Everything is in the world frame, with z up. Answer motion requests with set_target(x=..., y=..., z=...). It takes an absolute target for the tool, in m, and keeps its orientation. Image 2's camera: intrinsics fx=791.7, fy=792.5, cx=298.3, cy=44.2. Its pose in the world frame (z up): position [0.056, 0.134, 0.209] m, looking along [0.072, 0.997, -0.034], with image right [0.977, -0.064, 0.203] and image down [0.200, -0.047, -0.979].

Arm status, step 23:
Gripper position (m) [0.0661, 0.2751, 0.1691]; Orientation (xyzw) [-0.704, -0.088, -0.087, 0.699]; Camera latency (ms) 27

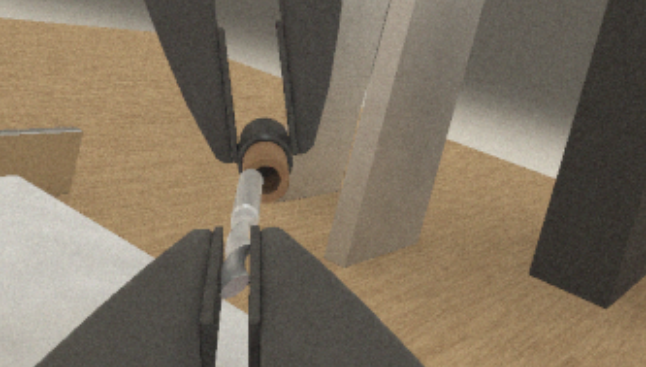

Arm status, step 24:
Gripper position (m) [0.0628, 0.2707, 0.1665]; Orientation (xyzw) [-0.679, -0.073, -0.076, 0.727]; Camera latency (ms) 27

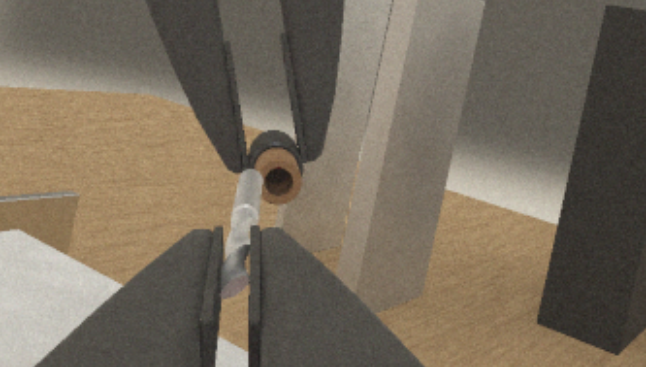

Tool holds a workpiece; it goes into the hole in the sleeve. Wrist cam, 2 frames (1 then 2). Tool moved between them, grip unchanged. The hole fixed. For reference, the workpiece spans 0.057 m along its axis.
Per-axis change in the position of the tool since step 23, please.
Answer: [-0.0033, -0.0044, -0.0026]
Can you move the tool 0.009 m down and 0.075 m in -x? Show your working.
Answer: Now at [0.0628, 0.2707, 0.1665]
Move by [-0.0750, 0.0000, -0.0090]
x: 0.0628 - 0.0750 = -0.0122
y: 0.2707 + 0.0000 = 0.2707
z: 0.1665 - 0.0090 = 0.1575
=> set_target(x=-0.0122, y=0.2707, z=0.1575)
